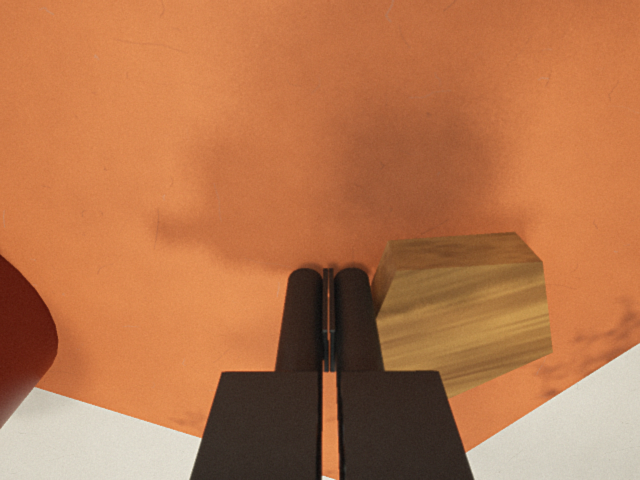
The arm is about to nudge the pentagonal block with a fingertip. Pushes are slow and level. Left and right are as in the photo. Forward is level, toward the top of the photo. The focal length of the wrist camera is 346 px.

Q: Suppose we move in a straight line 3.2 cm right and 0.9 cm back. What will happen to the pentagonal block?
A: It slides along with almost no turn.
